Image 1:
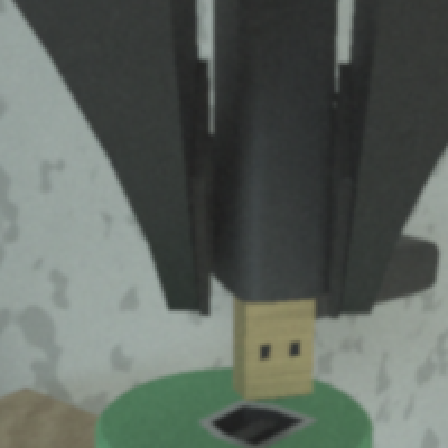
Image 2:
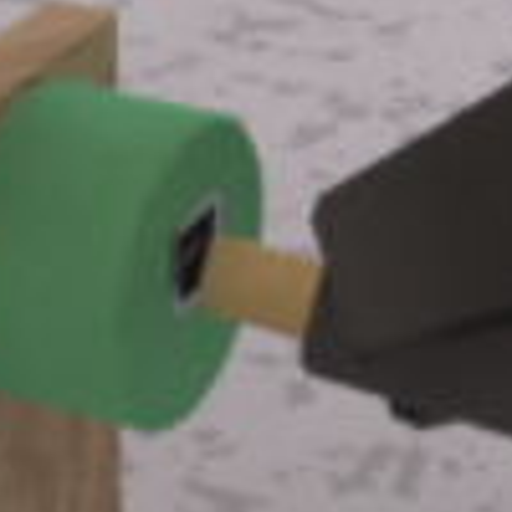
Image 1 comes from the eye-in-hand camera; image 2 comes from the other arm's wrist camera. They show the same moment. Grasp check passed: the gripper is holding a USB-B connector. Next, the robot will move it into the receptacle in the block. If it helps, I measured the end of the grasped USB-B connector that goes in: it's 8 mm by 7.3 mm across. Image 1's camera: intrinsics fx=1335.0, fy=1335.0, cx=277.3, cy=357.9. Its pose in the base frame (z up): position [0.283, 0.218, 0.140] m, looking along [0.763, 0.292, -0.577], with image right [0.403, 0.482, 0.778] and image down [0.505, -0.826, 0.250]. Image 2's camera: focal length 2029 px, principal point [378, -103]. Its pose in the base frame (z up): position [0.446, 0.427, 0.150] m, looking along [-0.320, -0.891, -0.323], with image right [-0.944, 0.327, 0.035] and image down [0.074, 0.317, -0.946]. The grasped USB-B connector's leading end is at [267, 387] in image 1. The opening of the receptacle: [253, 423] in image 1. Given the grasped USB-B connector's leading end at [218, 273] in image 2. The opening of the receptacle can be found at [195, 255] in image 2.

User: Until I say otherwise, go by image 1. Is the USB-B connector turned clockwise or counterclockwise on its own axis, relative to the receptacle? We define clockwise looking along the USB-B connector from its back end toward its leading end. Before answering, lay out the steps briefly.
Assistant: Across its leading end, its midline runs from [234, 391] to [300, 384]
Matched to the receptacle, that would run from [245, 397] to [289, 378]
So it's rolled about 31° clockwise
Answer: Clockwise
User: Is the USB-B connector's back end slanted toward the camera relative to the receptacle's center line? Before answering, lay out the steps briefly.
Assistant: If it were straight, the USB-B connector would be seen about 66° from end-on
It's seen about 69° from end-on
Its back end leans 69 - 66 = 3° away from the camera, so its leading end points toward the camera
Answer: No
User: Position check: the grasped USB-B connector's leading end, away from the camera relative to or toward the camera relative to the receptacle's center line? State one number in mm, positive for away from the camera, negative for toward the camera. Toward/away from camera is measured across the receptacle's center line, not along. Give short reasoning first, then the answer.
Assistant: Image 1: leading end at [267, 387], receptacle at [253, 423]
Image 2: leading end at [218, 273], receptacle at [195, 255]
Let g be the gap along the axis, d the offset away from image 1's camera, and s the offset to the right in image 1
s ≈ 1.6 mm
In image 1 it looks 4.1 mm out along the axis: 0.9 g + 0.43 d = 4.1
In image 2 it looks 1.1 mm across the axis (down is positive): 0.95 d - 0.32 s = 1.1
Solving: g = 3.7 mm, d = 1.7 mm
Answer: 1.7
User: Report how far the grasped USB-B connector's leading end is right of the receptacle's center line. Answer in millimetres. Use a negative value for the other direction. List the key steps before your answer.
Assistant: Leading end at [267, 387], receptacle at [253, 423]
Gap along the axis ≈ 3.7 mm
Pushed straight in, it lands at [267, 416]
Its miss has a component of 14.2 px right
Scale that way ≈ 8.74 px/mm
Offset = 14.2 / 8.74 = 1.6 mm
Answer: 1.6
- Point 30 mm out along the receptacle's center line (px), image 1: [254, 165]
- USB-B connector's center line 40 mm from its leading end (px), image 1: [274, 28]
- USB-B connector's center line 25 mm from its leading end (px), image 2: [458, 344]
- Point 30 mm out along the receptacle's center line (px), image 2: [485, 324]
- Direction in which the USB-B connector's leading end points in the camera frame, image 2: [-0.91, -0.19, 0.37]
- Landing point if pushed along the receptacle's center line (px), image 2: [184, 265]
